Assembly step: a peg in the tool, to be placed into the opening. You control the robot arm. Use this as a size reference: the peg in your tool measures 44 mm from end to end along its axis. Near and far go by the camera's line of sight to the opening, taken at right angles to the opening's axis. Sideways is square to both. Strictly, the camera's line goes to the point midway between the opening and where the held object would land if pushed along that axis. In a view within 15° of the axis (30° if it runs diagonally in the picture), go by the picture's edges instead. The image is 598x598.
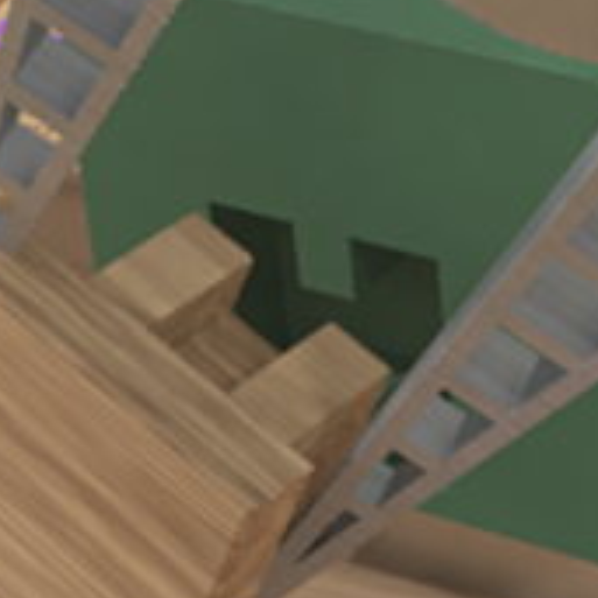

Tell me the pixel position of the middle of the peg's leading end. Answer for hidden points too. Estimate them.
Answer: (253, 379)

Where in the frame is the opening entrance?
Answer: (333, 348)

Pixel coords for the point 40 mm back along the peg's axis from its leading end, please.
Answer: (73, 505)

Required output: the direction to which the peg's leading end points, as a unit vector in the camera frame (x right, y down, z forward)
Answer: [0.55, -0.36, 0.75]

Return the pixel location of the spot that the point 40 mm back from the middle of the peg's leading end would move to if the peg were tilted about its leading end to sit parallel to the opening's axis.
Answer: (81, 522)

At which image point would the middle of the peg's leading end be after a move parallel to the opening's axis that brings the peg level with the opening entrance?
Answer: (364, 286)

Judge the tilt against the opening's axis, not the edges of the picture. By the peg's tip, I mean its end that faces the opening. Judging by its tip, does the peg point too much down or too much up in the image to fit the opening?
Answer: down

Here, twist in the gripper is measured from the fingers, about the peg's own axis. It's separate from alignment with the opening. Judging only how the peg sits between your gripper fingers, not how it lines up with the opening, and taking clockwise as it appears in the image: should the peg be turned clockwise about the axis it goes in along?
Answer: Yes

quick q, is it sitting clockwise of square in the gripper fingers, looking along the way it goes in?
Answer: no

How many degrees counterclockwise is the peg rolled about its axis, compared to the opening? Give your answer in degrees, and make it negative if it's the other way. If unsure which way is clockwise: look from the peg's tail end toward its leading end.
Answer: -26

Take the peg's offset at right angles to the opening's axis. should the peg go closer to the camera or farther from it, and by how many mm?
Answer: farther from the camera, 13.9 mm

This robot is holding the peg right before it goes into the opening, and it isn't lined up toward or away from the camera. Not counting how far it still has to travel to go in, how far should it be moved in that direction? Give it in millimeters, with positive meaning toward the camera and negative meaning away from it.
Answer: -13.9 mm
